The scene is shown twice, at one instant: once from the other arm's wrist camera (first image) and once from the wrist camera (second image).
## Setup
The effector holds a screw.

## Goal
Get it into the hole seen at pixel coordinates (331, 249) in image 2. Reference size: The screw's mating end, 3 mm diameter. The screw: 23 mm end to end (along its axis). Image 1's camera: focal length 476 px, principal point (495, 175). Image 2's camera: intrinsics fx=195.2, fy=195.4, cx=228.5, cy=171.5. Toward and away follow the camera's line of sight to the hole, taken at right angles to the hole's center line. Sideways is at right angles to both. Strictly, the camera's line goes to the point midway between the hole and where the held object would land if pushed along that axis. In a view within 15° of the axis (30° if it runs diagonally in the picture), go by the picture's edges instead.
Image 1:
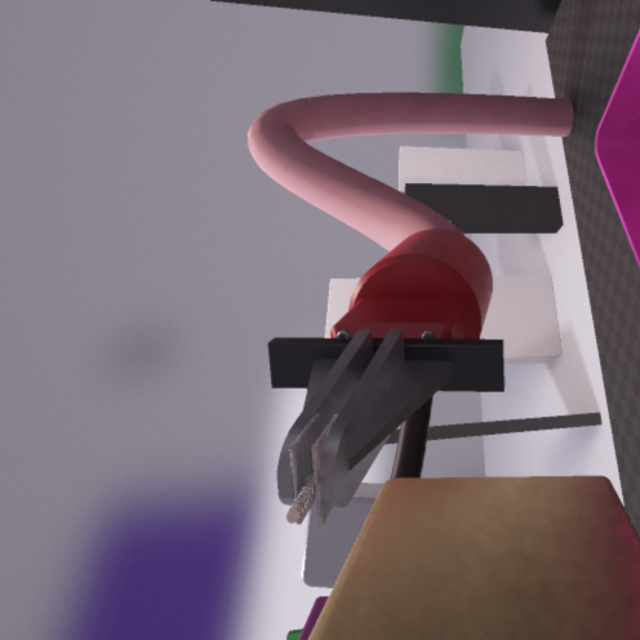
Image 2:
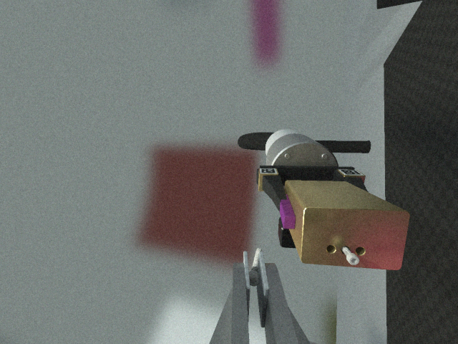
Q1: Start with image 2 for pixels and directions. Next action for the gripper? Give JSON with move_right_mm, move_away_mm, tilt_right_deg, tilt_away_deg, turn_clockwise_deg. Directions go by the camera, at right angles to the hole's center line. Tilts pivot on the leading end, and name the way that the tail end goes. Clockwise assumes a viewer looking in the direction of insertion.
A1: {"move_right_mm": 32.7, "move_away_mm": 15.3, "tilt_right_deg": 5, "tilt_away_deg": 7, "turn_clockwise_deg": 0}
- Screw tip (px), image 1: (292, 516)
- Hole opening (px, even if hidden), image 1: (451, 526)
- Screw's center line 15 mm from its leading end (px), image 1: (309, 489)
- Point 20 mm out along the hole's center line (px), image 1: (458, 480)
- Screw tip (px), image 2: (259, 250)
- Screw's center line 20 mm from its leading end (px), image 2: (253, 276)
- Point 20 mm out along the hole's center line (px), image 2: (350, 277)
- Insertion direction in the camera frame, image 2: [0.13, -0.17, 0.98]
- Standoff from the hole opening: 9.6 mm
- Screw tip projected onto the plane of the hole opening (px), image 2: (258, 240)
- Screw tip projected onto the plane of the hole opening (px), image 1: (272, 542)
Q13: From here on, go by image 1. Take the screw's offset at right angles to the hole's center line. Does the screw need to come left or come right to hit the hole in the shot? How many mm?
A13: Right, 31.3 mm
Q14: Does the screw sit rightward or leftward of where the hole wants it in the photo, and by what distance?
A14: Leftward, 31.3 mm
